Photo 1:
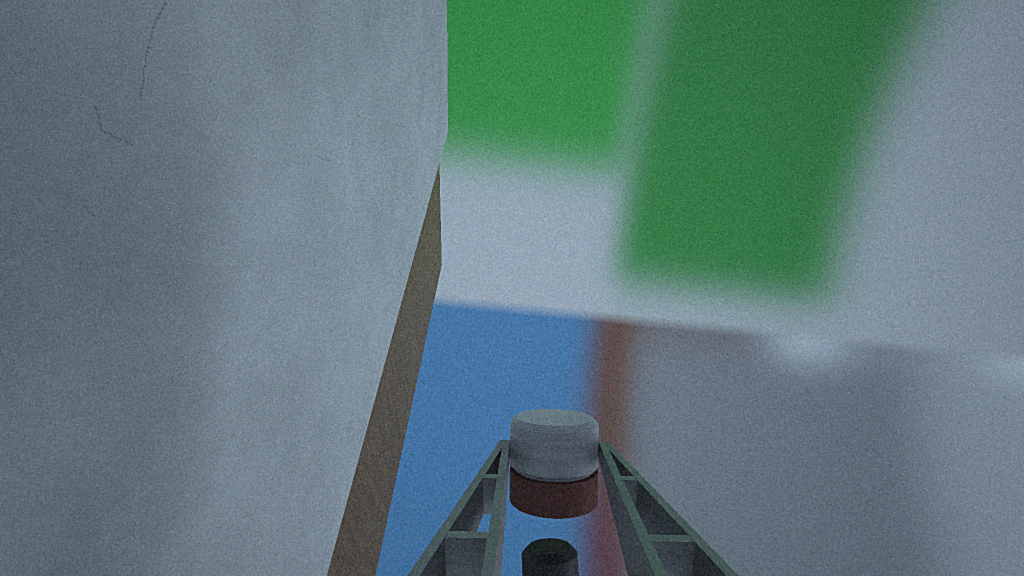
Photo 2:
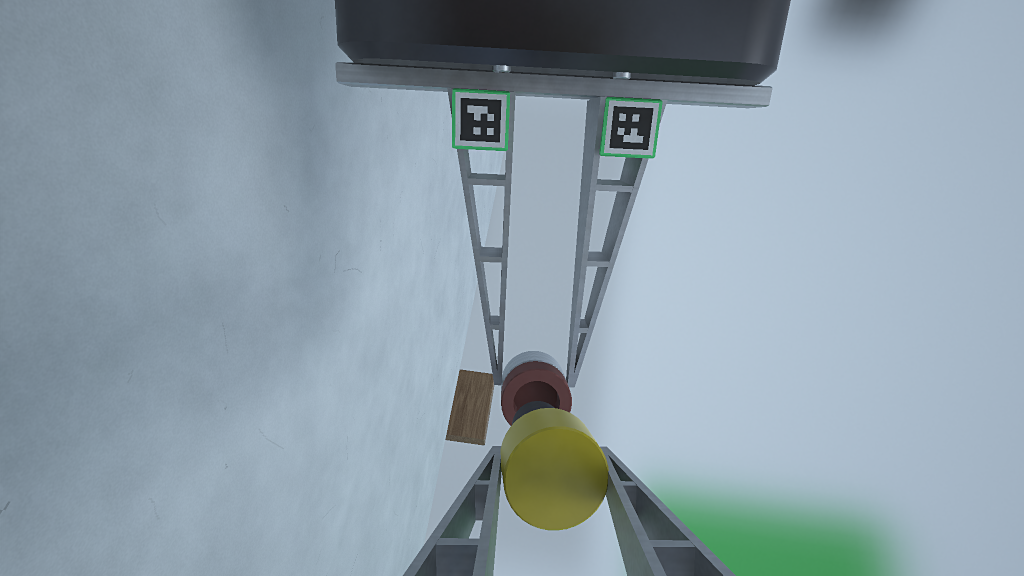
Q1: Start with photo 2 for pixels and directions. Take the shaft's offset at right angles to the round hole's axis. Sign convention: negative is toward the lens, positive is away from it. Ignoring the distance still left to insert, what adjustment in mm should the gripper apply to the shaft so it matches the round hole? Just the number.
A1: -1
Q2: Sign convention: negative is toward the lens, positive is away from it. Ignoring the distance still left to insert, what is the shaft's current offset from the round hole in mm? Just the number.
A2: 1
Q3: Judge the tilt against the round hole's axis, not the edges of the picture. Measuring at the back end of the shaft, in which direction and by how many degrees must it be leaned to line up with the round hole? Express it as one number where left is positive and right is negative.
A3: +4°
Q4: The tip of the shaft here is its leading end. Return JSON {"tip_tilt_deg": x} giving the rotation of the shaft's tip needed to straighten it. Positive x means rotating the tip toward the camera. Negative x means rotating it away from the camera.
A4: {"tip_tilt_deg": 5}
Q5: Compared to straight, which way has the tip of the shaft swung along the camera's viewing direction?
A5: Away from the camera
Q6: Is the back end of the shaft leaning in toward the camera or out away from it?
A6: toward
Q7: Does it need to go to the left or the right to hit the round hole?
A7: right
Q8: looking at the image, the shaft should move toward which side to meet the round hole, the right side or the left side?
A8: the right side
